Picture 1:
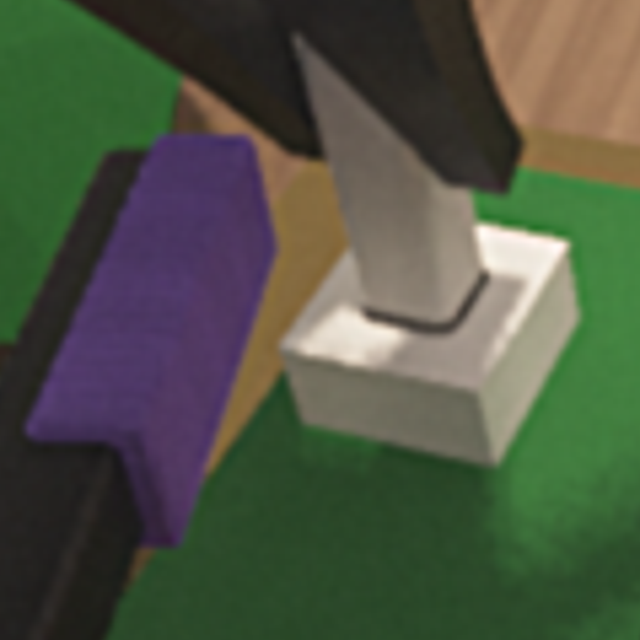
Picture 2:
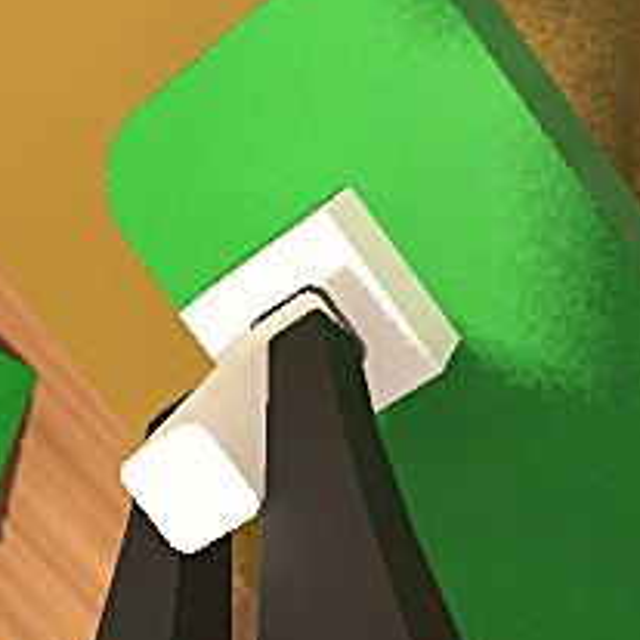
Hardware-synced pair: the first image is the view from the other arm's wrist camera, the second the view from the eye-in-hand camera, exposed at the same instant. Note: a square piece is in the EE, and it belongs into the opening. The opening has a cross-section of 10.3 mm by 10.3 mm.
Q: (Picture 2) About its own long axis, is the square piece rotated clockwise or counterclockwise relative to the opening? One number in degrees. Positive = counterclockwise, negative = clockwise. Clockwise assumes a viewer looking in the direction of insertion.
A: 0
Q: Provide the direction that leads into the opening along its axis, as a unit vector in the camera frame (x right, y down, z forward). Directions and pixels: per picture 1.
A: [0.05, 0.73, 0.68]
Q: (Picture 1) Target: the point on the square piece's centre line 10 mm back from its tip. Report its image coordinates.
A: [406, 202]
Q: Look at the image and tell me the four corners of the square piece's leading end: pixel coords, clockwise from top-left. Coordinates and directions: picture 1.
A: [403, 241], [490, 259], [448, 325], [359, 306]
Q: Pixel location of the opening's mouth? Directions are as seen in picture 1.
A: [425, 293]
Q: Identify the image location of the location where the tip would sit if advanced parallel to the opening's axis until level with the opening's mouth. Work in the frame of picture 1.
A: [428, 294]
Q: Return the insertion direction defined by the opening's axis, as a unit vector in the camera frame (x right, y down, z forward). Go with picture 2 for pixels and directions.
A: [0.31, -0.35, 0.89]
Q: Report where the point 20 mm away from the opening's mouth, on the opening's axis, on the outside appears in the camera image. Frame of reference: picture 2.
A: [246, 416]
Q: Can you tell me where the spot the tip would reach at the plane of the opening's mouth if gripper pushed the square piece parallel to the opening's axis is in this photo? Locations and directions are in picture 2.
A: [309, 340]
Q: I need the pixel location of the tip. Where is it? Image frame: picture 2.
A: [305, 345]
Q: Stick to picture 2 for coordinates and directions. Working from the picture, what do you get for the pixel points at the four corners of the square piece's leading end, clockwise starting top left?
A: [245, 332], [312, 286], [365, 359], [298, 402]
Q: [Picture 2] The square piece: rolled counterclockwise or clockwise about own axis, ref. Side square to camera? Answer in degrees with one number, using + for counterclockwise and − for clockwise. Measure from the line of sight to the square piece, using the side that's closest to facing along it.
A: -16
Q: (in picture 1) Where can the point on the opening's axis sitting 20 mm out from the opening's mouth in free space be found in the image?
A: [386, 129]
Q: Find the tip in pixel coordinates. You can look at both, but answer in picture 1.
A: [425, 282]
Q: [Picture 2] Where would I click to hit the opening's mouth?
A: [307, 342]
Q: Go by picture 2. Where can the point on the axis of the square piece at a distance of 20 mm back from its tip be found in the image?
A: [243, 421]
